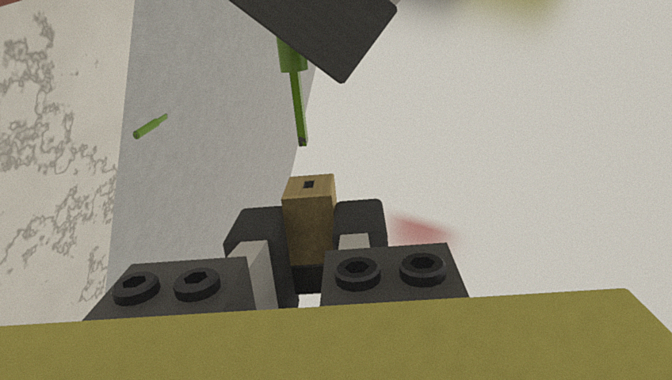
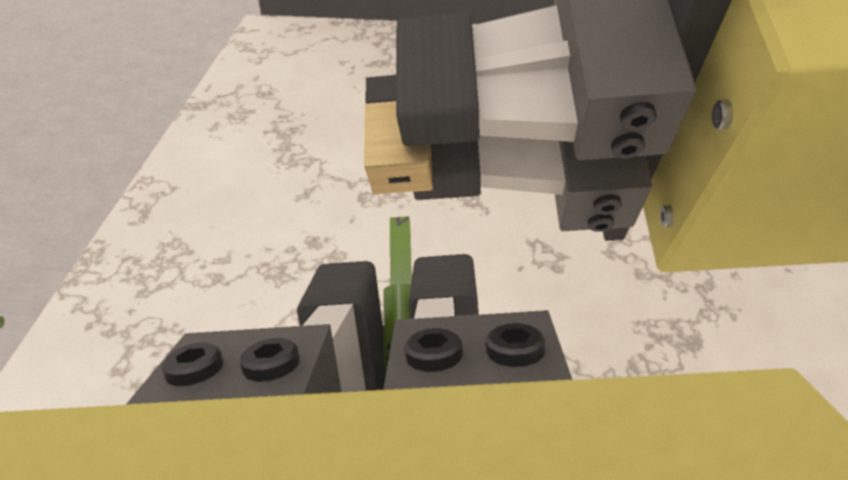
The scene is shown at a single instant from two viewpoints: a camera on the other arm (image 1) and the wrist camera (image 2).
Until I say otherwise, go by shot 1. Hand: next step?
It's lined up and straight, so guide it straight in.
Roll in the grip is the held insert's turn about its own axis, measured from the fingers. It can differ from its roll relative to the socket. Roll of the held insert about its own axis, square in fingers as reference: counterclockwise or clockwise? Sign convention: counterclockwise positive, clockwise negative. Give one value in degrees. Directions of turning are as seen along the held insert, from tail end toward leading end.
0
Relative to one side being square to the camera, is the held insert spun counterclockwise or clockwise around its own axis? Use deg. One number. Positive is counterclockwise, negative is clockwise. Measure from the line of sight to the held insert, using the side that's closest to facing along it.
-8
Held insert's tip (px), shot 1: (303, 144)
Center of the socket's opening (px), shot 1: (308, 184)
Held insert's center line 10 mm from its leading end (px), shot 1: (297, 95)
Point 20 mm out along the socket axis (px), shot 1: (297, 90)
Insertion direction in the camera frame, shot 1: [0.09, 0.93, 0.37]
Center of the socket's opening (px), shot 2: (399, 179)
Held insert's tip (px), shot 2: (400, 218)
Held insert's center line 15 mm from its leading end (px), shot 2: (401, 289)
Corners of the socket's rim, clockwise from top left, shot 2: (388, 178), (409, 176), (410, 181), (389, 183)
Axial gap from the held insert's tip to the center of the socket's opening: 9 mm
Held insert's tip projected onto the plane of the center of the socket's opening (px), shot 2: (399, 179)
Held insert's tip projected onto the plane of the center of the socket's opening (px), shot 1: (308, 184)
